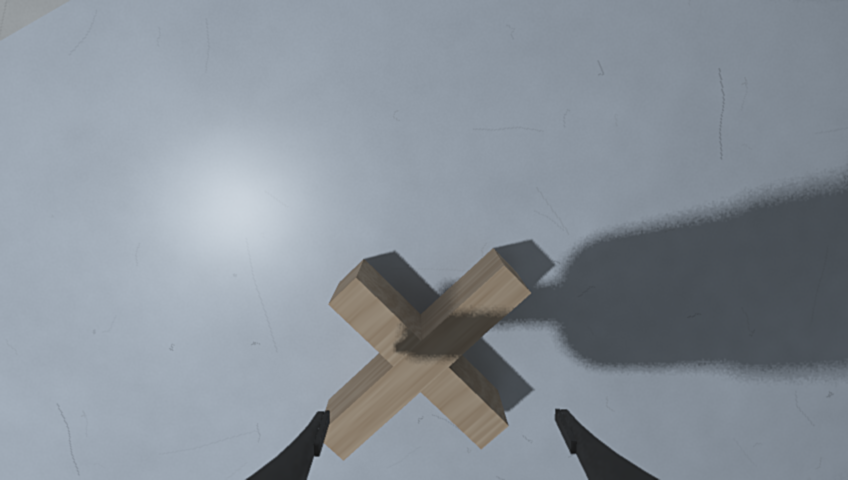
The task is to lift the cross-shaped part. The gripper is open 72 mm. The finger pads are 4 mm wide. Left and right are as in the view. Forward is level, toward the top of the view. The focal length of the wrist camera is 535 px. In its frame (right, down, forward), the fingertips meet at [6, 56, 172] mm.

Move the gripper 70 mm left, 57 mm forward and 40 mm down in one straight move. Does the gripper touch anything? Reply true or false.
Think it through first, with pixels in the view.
Path of the gripper's tip: [442, 414] to [249, 218]
Height above the table: 79 mm to 39 mm
Nothing is in the way.
Answer: false

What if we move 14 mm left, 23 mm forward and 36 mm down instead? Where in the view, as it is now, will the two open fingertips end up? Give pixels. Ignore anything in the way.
[305, 310] and [496, 309]

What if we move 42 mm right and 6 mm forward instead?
[461, 396] and [685, 394]

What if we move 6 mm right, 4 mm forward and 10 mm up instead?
[343, 421] and [581, 419]

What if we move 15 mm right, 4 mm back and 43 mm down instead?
[385, 368] and [564, 367]

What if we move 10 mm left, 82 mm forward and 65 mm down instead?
[322, 149] and [498, 149]
